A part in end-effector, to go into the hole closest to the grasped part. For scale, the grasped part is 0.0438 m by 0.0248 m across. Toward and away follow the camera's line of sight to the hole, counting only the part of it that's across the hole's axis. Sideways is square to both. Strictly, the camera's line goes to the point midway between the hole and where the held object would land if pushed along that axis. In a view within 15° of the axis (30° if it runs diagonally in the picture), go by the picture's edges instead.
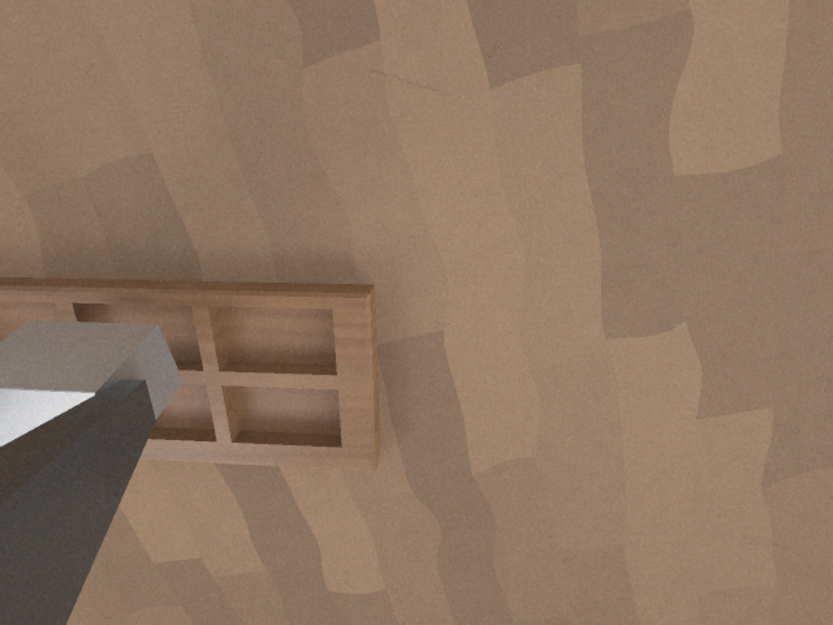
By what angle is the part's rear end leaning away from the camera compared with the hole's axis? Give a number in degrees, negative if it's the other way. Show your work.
If it were straight, the part would be seen about 45° from end-on
It's seen about 54° from end-on
Its rear end leans 54 - 45 = 9° further from the camera, so its leading end points nearer to the camera
=> 9
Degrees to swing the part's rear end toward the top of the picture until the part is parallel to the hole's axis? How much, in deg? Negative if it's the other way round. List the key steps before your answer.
Leading end at [109, 351]
30 mm back along its center line: [42, 419]
If it were straight, that would be at [31, 397]
The difference has a component of 25.3 px toward the bottom of the picture
At about 3.81 px/mm, that's 25.3 / 3.81 = 6.6 mm
Its rear end leans asin(6.6 / 30) = 13° that way, so its leading end points toward the top of the picture
=> 13
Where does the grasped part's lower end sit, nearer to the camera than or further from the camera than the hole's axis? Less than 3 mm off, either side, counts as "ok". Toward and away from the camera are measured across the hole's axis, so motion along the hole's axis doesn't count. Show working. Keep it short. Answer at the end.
Leading end at [109, 351], hole at [138, 337]
Gap along the axis ≈ 14.7 mm
Pushed straight in, it lands at [138, 334]
Its miss has a component of 1.3 px nearer to the camera
Scale that way ≈ 2.29 px/mm
Offset = 1.3 / 2.29 = 0.6 mm
=> ok
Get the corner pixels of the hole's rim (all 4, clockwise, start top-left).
[71, 302], [191, 305], [203, 370], [90, 367]
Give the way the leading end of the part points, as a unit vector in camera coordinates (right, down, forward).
[0.07, -0.58, 0.81]
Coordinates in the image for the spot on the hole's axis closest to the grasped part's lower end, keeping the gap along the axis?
[110, 354]
